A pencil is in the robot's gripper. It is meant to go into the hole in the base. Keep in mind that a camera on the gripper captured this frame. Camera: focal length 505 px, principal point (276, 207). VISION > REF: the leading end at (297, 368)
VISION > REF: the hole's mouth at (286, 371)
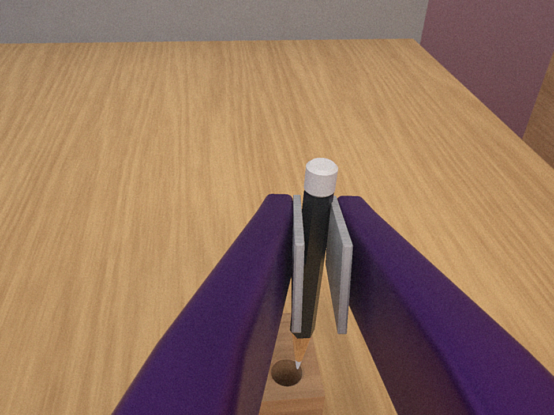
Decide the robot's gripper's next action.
Move the pencil 0.41 cm to the left and 0.34 cm away from the viewer. Then guide it straight in.
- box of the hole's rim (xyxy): [271, 358, 302, 385]
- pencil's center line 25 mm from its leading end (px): (302, 323)
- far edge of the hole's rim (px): (287, 358)
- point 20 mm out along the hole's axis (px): (289, 338)
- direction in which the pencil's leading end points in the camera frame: [-0.05, 0.82, 0.57]
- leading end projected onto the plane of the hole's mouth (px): (296, 379)
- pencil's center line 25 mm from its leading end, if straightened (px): (301, 324)
